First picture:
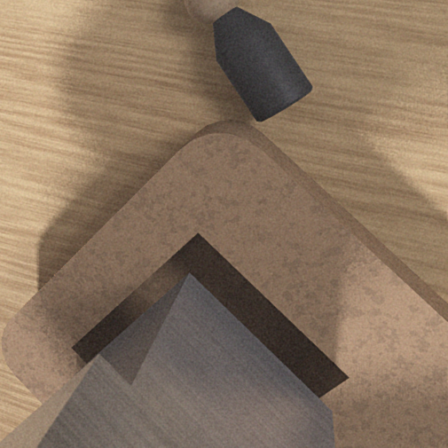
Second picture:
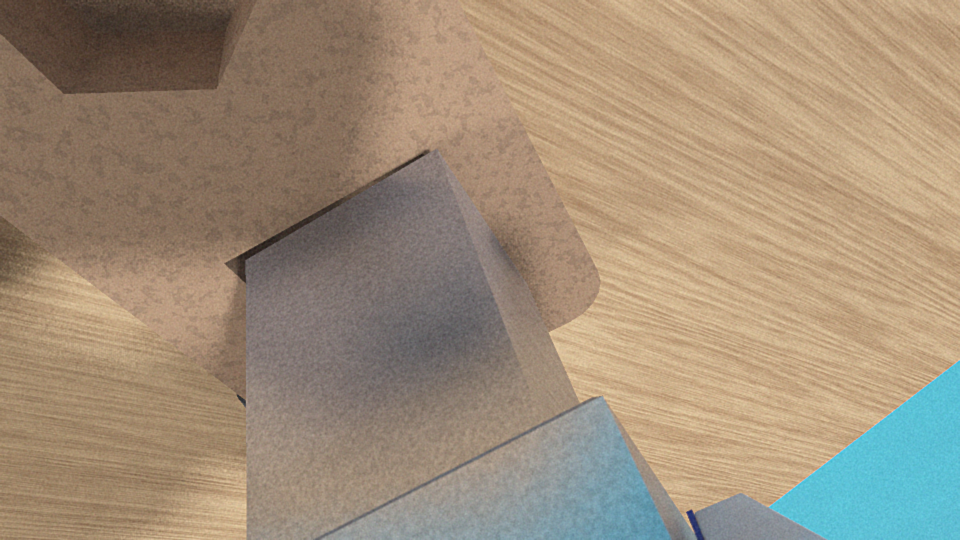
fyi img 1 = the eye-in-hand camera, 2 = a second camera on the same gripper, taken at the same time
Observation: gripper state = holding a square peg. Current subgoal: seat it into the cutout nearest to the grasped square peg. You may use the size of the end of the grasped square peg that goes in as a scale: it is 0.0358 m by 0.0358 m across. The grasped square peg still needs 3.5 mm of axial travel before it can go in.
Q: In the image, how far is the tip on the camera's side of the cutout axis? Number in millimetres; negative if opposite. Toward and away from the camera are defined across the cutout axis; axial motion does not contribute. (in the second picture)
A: 4.4
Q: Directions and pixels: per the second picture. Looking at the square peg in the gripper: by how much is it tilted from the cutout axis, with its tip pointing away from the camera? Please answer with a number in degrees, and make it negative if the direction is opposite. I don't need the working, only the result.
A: -1
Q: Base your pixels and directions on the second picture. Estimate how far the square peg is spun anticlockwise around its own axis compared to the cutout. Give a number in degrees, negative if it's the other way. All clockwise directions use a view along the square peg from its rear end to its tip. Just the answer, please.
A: 1
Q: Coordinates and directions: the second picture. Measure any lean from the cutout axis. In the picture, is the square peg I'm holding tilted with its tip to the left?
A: Yes
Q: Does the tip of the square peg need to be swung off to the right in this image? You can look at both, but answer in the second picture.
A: Yes.
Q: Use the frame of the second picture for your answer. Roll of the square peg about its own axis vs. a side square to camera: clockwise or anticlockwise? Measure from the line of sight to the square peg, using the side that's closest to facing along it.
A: Anticlockwise
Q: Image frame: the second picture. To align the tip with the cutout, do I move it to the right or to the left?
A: Left
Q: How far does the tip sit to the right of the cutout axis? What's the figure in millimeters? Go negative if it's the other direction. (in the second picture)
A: 2.9
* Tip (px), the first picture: (191, 391)
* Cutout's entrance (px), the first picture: (199, 361)
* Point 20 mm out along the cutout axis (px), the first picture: (186, 413)
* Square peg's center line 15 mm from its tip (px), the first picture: (178, 432)
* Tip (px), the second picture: (397, 272)
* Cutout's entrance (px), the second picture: (382, 280)
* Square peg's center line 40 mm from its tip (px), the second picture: (445, 467)
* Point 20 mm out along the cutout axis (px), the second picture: (395, 362)
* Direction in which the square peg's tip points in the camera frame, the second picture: [-0.25, -0.65, 0.72]
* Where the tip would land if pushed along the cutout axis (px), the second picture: (395, 260)
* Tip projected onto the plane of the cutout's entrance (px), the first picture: (193, 383)
